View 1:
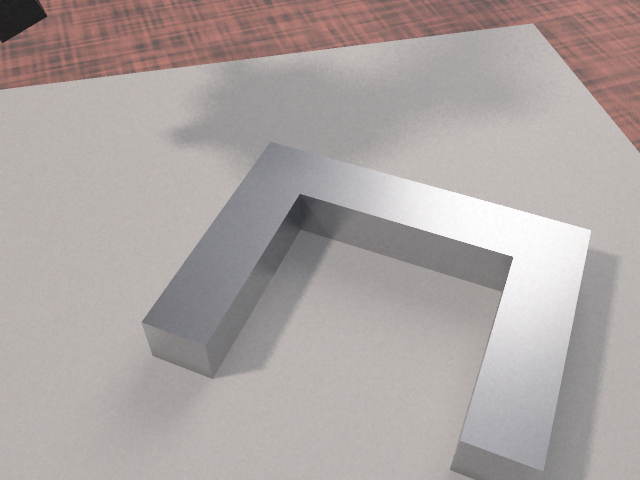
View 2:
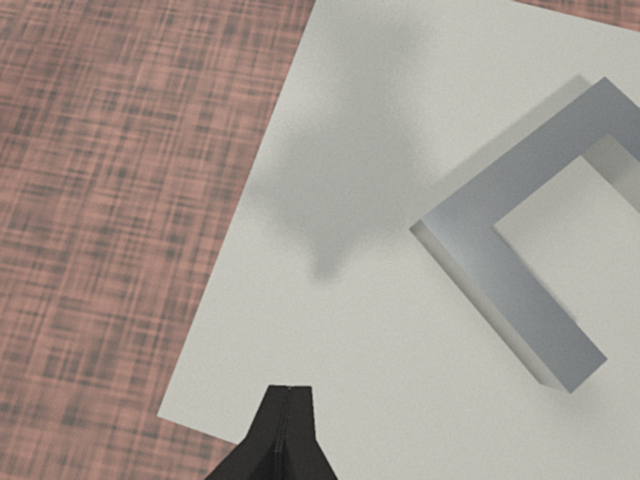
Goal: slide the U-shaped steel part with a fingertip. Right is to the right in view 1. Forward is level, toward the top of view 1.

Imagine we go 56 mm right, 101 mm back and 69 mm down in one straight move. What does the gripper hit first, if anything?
Nothing
